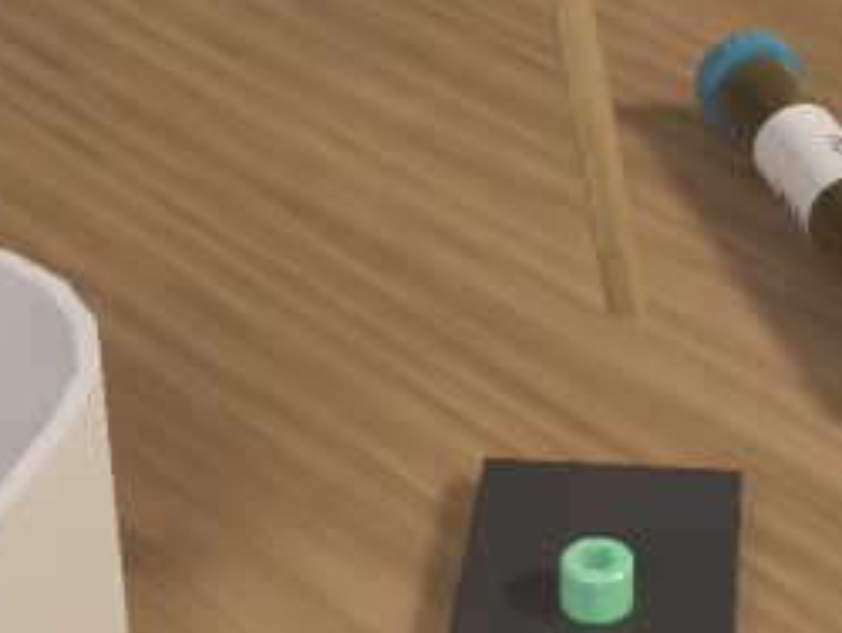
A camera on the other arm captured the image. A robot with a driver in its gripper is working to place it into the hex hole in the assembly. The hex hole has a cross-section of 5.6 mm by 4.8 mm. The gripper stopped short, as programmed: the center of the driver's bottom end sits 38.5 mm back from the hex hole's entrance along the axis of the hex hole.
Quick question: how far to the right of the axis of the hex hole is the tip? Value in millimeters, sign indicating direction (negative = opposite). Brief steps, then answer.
Tip at [627, 310], hex hole at [597, 558]
Gap along the axis ≈ 38.5 mm
Pushed straight in, it lands at [621, 558]
Its miss has a component of 24.1 px to the right
Scale that way ≈ 7.65 px/mm
Offset = 24.1 / 7.65 = 3.2 mm
Answer: +3.2
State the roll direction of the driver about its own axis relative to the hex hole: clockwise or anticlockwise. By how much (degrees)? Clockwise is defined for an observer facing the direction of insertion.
Can't tell exactly from this view: probably between 18° clockwise and 15° anticlockwise. I'd look again from closer, or from another side.
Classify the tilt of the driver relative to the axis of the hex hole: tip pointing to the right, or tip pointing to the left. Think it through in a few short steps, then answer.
Tip at [627, 310]
30 mm back along its center line: [587, 95]
If it were straight, that would be at [632, 94]
The difference has a component of 44.8 px to the left
At about 8.53 px/mm, that's 44.8 / 8.53 = 5.3 mm
Its top leans asin(5.3 / 30) = 10° that way, so its tip points to the right
Answer: right
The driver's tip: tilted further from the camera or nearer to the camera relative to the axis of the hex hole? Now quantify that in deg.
1° nearer
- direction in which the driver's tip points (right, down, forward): [0.13, 0.87, 0.48]
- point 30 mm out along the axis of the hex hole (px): [600, 367]
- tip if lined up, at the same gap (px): [601, 309]
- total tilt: 10°
